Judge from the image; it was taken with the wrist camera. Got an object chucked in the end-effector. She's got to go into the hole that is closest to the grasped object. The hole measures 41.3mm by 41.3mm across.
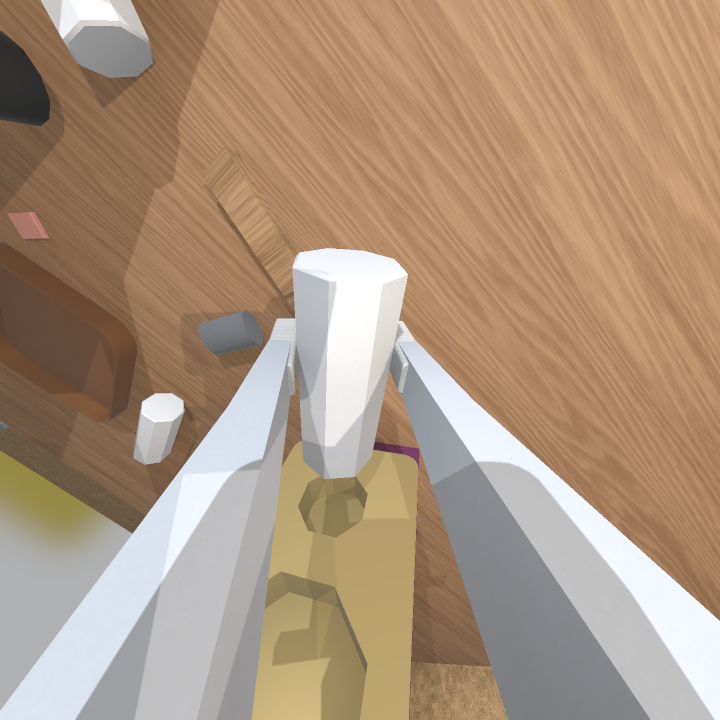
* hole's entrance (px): (333,499)
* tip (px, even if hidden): (337,448)
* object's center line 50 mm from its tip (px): (342,377)
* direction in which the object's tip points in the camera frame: [-0.09, 0.82, 0.57]
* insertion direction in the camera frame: [0.04, 0.87, 0.49]
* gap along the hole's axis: 46.2 mm
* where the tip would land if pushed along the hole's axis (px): (342,499)
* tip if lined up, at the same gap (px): (326,449)
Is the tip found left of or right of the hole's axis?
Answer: right
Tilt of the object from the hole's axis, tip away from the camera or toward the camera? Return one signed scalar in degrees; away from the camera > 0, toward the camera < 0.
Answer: 7
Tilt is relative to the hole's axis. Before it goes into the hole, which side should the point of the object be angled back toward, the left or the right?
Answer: It should be angled back toward the right.
